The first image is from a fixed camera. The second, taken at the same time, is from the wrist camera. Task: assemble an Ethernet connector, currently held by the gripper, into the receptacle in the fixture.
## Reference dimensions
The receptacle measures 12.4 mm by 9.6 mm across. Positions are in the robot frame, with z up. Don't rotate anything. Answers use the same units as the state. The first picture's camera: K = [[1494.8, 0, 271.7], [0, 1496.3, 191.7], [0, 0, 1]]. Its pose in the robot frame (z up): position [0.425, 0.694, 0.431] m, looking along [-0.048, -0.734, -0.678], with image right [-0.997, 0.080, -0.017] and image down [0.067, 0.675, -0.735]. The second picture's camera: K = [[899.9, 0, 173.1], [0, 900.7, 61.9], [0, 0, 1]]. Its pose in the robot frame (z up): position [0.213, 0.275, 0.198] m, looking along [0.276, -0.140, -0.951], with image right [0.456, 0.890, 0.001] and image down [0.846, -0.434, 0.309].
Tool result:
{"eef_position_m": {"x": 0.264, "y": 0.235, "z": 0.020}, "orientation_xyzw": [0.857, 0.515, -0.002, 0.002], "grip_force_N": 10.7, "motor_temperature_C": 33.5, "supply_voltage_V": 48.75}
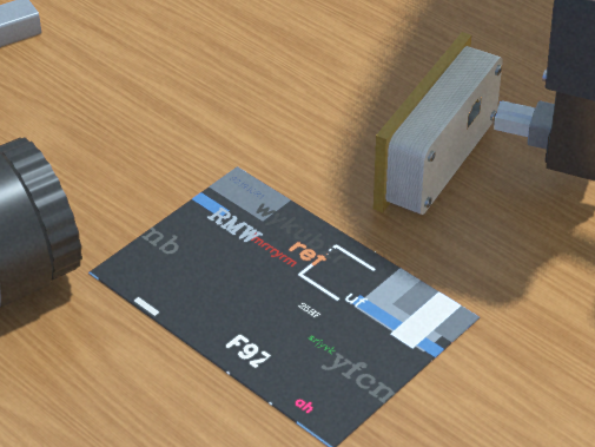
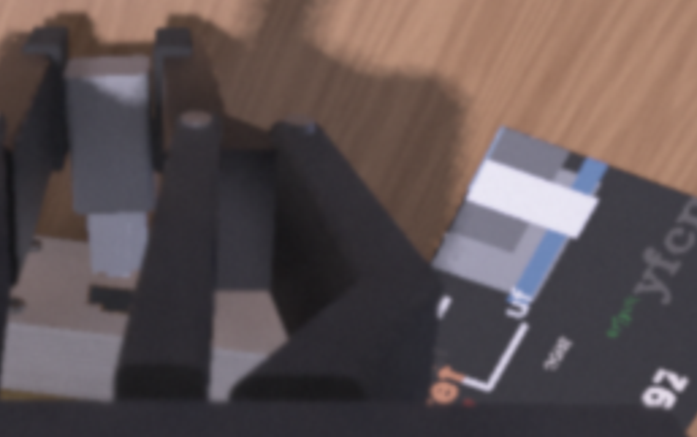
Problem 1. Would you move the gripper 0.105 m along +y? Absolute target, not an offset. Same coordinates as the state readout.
{"x": 0.264, "y": 0.340, "z": 0.020}
